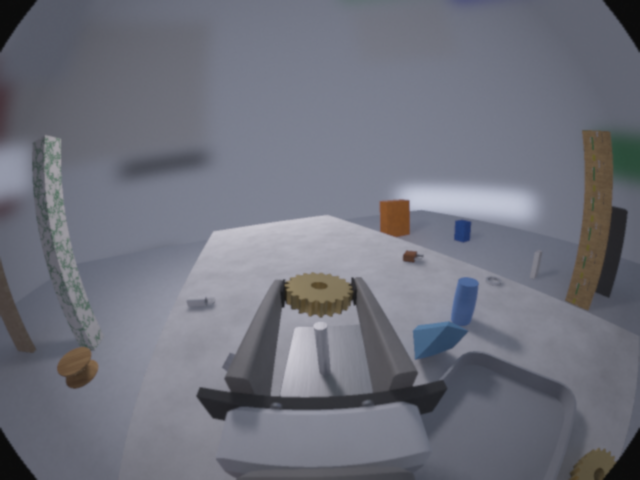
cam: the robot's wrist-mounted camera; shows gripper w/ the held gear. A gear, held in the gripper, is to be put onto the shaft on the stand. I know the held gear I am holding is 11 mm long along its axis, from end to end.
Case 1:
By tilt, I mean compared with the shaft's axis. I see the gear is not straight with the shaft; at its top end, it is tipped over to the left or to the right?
It is tipped to the right.
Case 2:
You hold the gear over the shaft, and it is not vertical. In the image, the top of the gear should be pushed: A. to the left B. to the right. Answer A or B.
A
